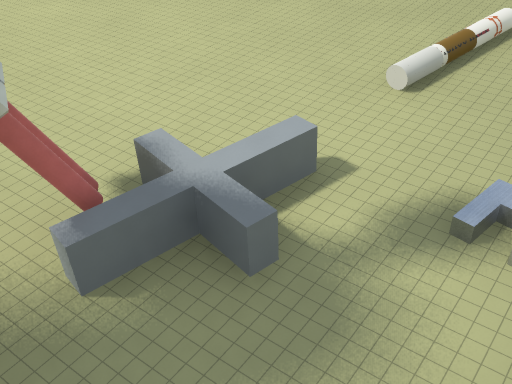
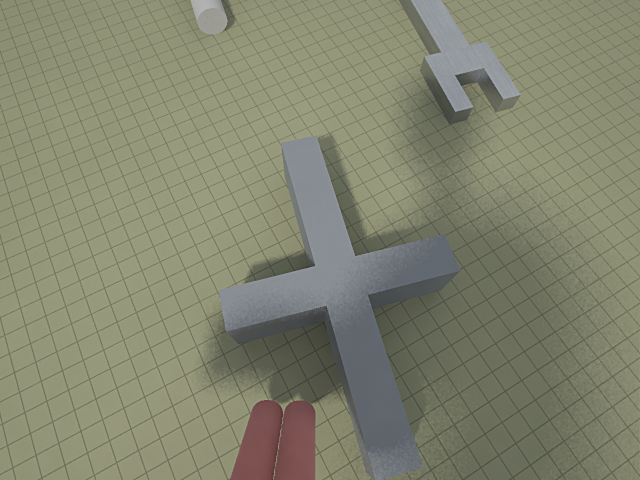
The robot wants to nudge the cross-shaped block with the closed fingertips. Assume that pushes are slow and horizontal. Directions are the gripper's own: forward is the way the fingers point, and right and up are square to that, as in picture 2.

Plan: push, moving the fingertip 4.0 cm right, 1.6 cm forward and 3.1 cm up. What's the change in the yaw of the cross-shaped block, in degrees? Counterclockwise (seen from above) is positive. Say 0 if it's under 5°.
32

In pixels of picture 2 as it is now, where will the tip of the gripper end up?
(392, 314)
